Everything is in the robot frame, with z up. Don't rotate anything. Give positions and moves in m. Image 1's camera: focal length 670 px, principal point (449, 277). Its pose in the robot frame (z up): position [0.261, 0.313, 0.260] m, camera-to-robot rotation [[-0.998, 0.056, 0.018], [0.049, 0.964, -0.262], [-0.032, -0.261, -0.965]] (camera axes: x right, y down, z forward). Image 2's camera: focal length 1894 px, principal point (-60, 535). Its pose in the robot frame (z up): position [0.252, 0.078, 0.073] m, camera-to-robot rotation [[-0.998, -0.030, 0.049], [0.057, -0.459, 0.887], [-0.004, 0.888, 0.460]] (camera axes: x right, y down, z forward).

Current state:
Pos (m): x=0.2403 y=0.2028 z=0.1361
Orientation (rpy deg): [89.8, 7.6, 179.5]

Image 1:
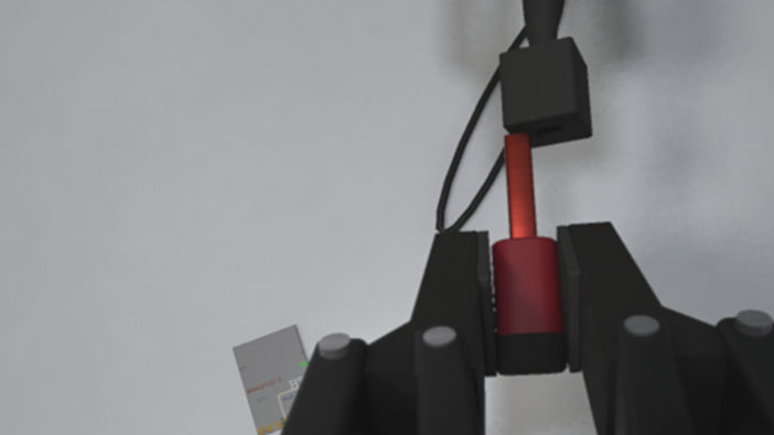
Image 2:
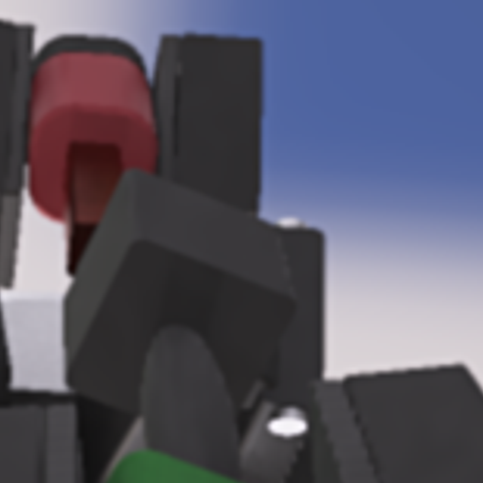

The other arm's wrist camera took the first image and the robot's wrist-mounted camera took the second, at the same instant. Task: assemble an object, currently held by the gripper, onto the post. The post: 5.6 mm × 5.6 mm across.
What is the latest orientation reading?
[89.8, 7.6, 179.5]
